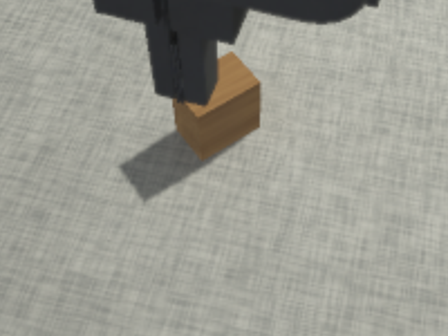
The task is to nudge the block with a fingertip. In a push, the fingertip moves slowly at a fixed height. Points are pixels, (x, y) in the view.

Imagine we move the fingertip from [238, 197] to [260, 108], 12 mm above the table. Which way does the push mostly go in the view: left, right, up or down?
up

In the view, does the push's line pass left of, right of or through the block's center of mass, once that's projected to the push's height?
Right of it

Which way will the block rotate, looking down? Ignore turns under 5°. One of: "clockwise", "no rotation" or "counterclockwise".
counterclockwise
